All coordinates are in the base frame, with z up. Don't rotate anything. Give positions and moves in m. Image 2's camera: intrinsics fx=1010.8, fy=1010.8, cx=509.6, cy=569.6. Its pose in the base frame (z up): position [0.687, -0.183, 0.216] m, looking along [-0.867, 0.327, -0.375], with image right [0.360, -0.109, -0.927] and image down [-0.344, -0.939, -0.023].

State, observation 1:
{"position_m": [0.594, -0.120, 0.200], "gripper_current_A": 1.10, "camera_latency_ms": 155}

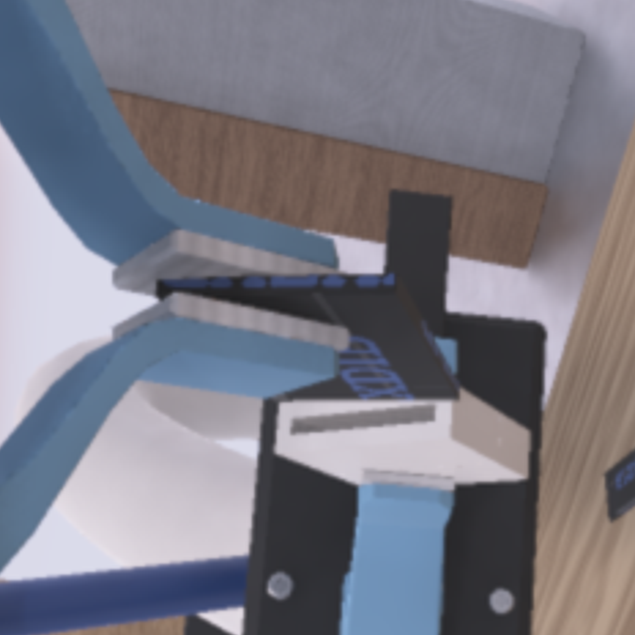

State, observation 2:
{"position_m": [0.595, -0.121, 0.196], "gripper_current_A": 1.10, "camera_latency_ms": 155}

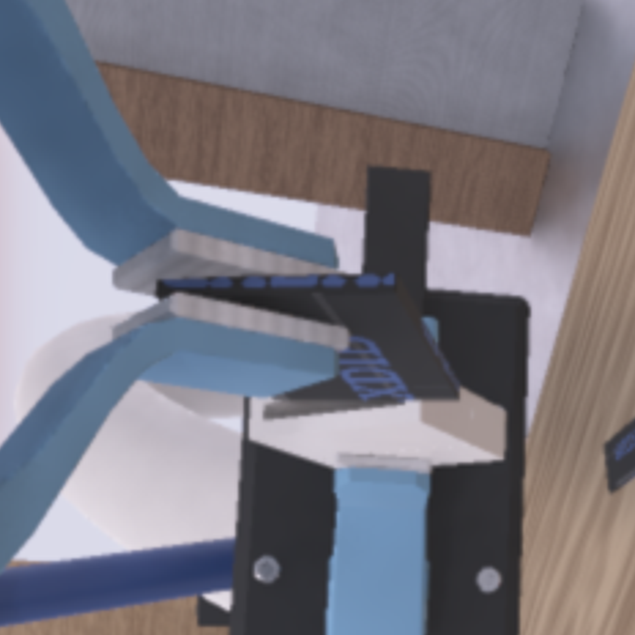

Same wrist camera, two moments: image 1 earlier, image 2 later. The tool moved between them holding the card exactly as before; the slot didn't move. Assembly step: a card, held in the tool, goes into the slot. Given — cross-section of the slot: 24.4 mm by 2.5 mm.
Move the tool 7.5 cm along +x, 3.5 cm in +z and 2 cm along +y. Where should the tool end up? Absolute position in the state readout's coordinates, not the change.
[0.670, -0.101, 0.231]

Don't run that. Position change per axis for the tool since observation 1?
[0.001, -0.001, -0.004]
